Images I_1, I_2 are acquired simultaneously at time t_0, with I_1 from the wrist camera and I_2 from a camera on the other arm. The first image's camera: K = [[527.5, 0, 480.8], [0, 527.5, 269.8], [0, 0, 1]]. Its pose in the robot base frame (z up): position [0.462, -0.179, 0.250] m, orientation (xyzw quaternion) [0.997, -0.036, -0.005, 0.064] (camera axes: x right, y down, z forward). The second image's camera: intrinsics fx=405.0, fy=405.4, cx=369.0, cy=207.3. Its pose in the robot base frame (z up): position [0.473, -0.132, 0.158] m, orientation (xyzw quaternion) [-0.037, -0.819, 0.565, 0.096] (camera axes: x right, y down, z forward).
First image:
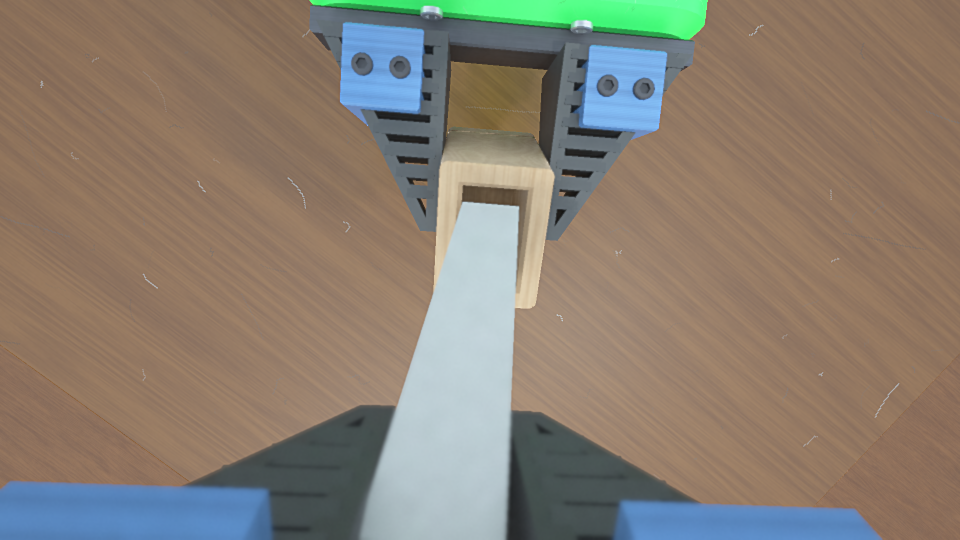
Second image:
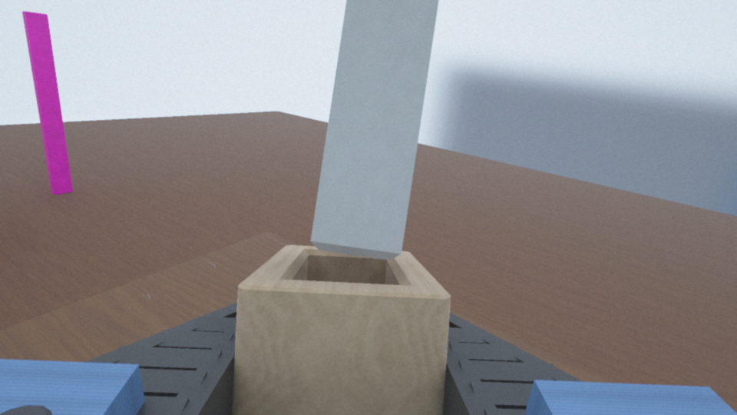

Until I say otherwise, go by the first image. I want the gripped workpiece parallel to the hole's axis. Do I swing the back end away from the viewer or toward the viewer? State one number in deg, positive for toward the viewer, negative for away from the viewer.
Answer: 1
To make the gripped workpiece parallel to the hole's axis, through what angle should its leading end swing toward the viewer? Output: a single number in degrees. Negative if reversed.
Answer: -1
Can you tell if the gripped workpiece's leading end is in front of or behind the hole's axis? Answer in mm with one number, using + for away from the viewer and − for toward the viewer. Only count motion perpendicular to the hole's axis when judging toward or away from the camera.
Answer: 1
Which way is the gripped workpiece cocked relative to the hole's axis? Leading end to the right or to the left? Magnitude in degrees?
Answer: Right, 5°
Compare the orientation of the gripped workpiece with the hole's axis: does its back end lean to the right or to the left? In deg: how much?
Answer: Left, 5°
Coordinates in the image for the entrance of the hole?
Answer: (490, 240)
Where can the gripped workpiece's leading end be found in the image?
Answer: (487, 248)
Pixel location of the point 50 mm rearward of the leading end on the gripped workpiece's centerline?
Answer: (464, 393)
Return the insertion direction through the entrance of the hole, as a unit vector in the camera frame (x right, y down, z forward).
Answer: [-0.01, -0.43, 0.90]
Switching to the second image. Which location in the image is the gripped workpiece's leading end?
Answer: (352, 247)
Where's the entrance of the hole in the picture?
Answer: (347, 263)
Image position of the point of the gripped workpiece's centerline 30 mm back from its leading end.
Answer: (379, 63)
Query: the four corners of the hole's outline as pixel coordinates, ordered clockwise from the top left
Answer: (308, 249), (386, 253), (403, 283), (288, 277)
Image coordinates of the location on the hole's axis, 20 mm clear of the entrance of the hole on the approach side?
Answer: (354, 136)
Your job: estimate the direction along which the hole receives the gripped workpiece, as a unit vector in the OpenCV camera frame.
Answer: [-0.06, 1.00, 0.04]
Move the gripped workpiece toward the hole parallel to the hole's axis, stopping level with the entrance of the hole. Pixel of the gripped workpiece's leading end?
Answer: (351, 262)
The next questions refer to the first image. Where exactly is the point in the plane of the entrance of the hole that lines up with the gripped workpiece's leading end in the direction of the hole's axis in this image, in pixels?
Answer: (487, 244)
